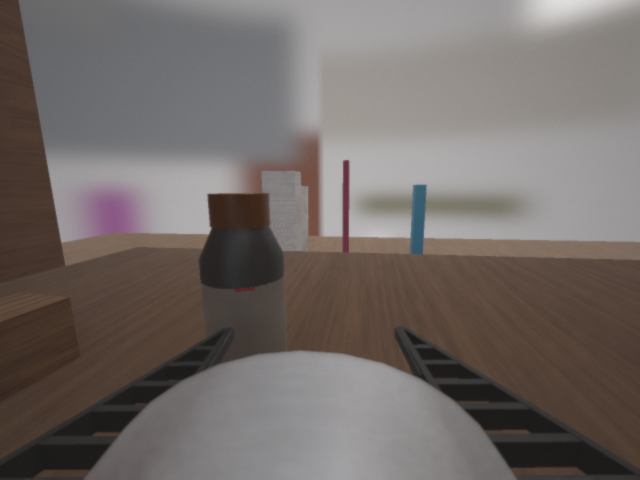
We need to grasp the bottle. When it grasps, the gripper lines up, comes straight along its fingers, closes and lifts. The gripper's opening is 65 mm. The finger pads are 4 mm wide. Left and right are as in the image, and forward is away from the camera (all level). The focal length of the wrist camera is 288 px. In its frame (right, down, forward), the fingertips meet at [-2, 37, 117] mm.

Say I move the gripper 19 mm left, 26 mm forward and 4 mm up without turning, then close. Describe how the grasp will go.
A finger hits the bottle on the way in.

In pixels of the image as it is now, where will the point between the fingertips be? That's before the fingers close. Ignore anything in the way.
[277, 298]

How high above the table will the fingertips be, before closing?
49 mm

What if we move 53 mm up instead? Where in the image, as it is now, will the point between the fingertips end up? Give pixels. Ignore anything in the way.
[312, 200]

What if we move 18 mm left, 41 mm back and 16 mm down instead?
[247, 457]

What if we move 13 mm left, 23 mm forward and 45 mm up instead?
[285, 214]

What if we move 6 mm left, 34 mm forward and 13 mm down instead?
[305, 322]

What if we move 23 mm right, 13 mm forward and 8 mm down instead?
[366, 333]

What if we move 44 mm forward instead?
[315, 292]

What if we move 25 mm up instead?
[313, 273]

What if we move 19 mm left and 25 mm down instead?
[271, 386]
